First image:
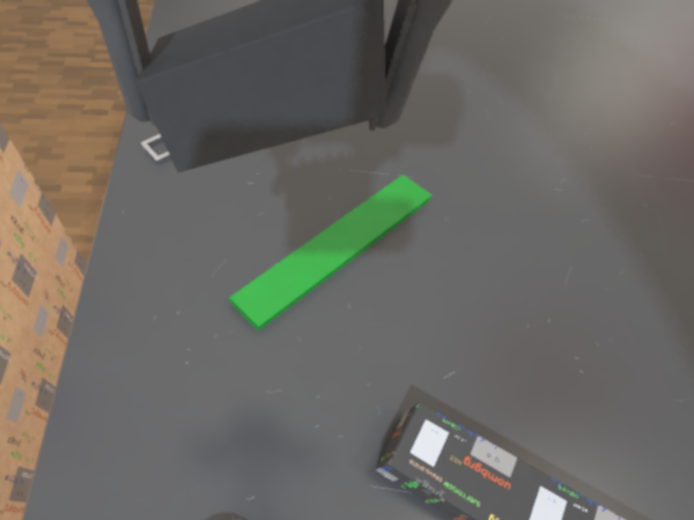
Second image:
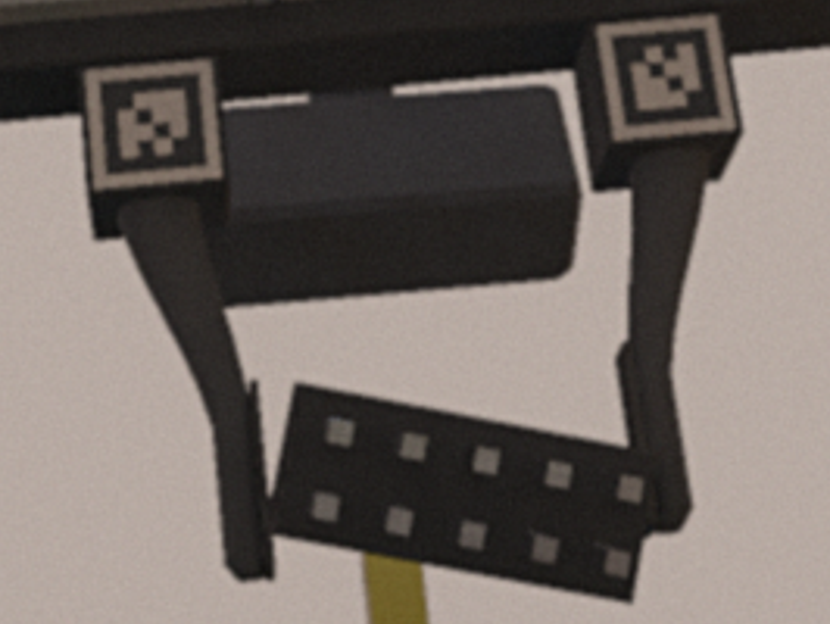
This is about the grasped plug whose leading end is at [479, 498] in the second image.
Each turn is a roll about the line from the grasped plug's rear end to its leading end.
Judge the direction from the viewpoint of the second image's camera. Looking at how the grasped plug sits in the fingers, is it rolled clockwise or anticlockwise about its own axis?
clockwise
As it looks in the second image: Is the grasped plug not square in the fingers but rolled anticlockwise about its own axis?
no
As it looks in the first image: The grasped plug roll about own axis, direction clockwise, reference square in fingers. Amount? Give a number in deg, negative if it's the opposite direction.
-17
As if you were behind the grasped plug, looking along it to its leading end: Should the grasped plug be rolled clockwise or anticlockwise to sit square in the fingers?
clockwise
